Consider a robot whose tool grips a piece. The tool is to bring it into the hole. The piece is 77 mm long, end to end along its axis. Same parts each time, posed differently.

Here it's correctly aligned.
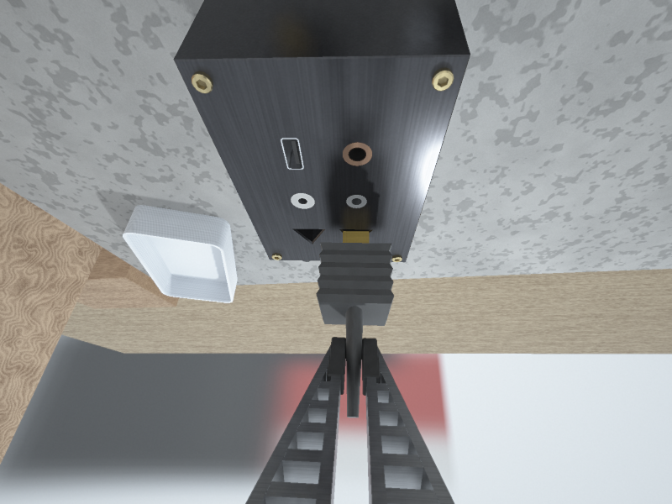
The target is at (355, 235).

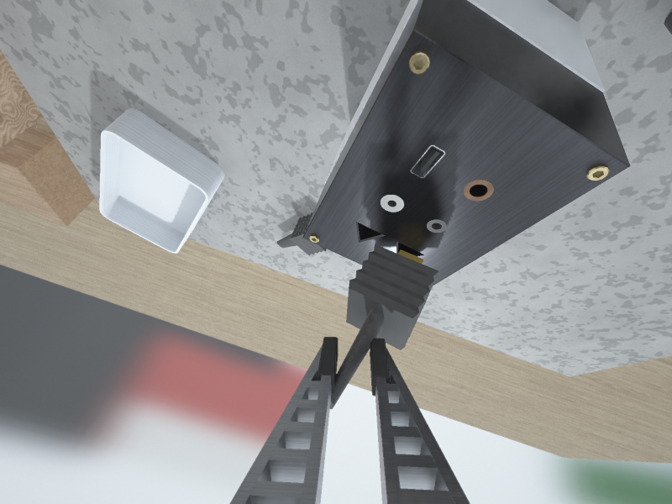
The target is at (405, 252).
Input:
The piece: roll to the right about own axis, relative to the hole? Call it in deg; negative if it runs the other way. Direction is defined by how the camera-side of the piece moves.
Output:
-23
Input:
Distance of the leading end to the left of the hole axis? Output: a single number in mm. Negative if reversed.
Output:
-3
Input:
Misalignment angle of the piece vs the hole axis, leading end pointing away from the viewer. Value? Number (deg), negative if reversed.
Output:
+7
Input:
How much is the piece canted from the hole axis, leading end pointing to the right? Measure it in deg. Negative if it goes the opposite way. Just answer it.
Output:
+15

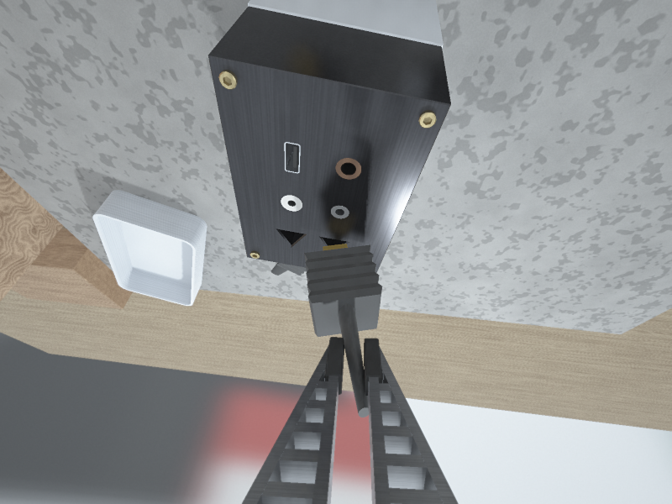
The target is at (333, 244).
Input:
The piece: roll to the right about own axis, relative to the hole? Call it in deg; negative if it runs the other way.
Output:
-9
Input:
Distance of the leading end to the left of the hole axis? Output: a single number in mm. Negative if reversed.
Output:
-1
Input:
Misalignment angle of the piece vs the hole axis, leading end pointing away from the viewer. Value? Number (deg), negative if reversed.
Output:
+8
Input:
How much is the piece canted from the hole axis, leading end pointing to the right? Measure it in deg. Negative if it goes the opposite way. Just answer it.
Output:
-14

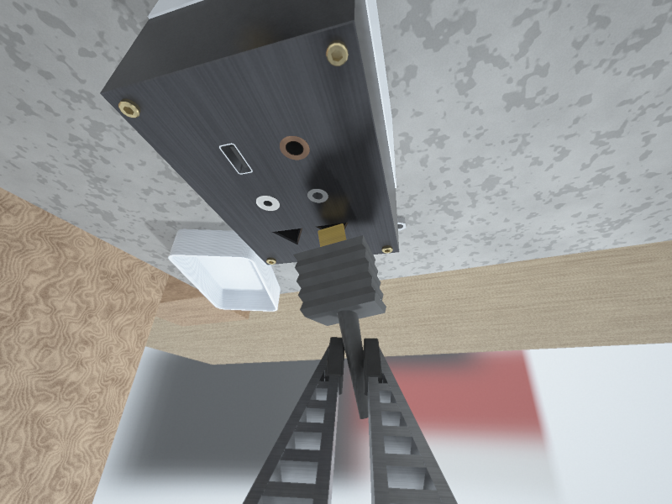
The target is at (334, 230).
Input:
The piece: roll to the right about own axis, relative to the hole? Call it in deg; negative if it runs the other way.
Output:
-1
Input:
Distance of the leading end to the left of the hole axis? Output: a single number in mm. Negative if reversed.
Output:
+1
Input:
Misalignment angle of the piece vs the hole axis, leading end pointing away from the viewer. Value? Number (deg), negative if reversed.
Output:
-7
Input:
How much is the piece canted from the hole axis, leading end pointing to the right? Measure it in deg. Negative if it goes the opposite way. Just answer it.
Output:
-12

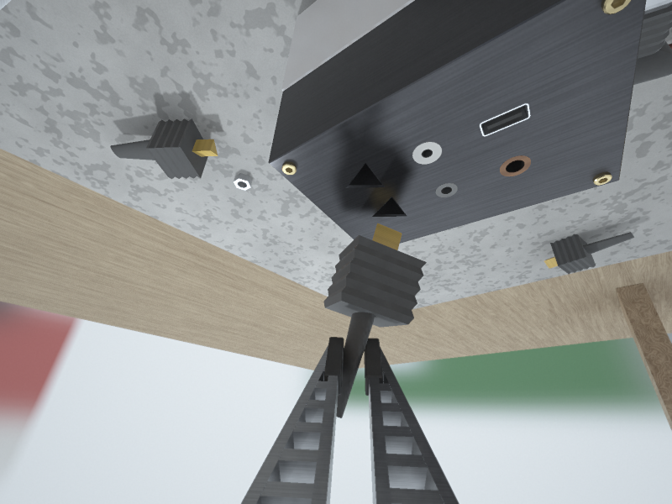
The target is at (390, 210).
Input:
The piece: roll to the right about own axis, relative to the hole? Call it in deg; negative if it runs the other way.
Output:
-39
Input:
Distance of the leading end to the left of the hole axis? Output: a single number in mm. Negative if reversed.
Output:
+2
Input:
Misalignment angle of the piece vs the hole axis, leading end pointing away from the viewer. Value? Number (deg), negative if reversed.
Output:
-7
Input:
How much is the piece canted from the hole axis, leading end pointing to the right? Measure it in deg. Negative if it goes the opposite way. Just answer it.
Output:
+16

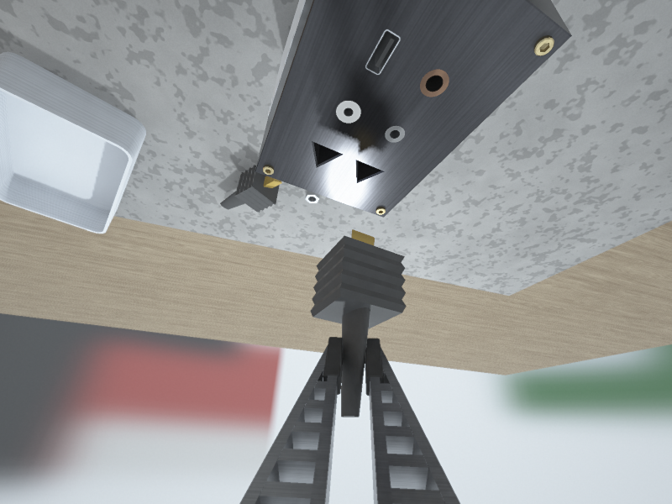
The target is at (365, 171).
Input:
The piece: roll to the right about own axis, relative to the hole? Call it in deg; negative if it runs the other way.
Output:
0
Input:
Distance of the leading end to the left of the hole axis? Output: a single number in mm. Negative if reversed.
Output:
+2
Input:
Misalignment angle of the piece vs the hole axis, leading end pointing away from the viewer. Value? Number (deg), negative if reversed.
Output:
+1
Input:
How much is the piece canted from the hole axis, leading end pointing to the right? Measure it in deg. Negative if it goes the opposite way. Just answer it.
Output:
+2

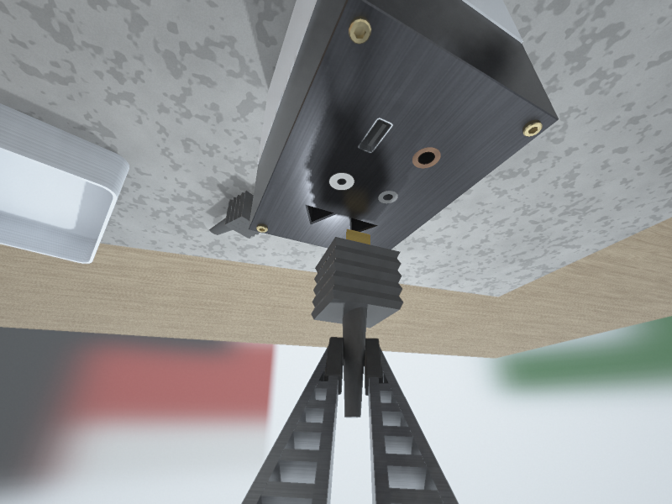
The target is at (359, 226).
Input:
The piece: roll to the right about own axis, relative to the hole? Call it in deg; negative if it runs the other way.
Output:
-7
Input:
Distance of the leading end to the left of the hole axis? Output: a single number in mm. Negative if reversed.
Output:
+2
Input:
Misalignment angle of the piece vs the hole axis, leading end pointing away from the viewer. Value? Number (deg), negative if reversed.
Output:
+1
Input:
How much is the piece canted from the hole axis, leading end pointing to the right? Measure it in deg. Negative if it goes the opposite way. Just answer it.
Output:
+3

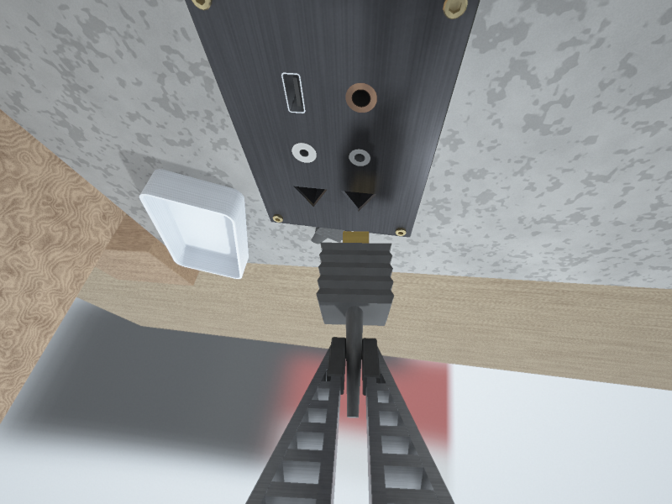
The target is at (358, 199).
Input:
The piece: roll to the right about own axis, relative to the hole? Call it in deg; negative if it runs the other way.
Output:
0
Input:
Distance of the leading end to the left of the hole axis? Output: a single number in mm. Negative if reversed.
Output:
-1
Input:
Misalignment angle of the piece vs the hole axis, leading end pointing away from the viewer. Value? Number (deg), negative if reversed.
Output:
+1
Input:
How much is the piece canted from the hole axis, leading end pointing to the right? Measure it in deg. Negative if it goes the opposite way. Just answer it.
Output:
-7
